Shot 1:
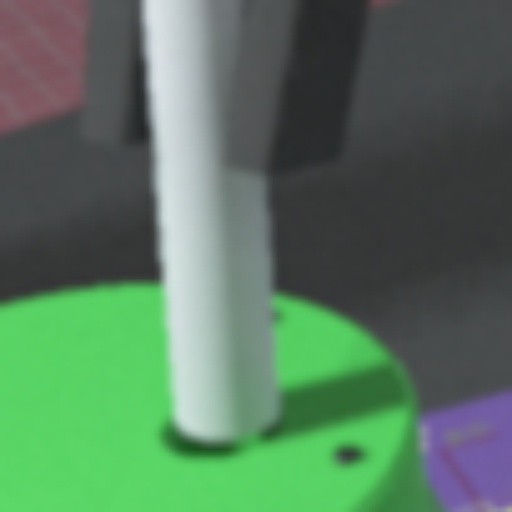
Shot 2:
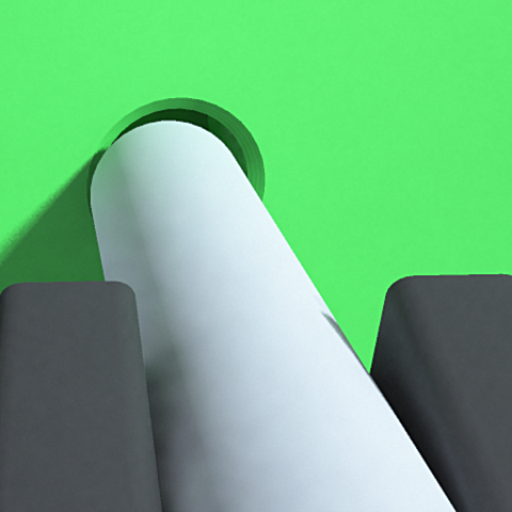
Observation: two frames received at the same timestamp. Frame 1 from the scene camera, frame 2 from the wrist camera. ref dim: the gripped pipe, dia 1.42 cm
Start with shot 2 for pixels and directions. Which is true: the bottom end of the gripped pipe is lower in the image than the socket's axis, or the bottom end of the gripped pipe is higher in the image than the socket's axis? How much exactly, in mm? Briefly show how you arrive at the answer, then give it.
Tip at [166, 195], socket at [176, 185]
Gap along the axis ≈ 2.7 mm
Pushed straight in, it lands at [161, 186]
Its miss has a component of 0.4 px toward the bottom of the picture
Scale that way ≈ 10.12 px/mm
Offset = 0.4 / 10.12 = 0.0 mm
So: 0.0 mm

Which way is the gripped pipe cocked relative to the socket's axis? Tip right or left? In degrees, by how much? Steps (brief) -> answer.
Tip at [166, 195]
50 mm back along its center line: [277, 478]
If it were straight, that would be at [348, 472]
The difference has a component of 70.6 px left
At about 18.27 px/mm, that's 70.6 / 18.27 = 3.9 mm
Its back end leans asin(3.9 / 50) = 4° that way, so its tip points right
So: 4° right
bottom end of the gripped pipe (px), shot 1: [227, 412]
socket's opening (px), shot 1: [221, 427]
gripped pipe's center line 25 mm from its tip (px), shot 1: [217, 253]
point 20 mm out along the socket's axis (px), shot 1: [202, 300]
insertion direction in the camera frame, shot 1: [0.08, 0.93, 0.37]
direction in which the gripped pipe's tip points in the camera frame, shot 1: [0.00, 0.92, 0.39]
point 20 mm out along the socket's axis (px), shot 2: [227, 258]
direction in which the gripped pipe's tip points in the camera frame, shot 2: [-0.02, -0.24, 0.97]
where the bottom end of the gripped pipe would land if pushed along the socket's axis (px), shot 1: [230, 429]
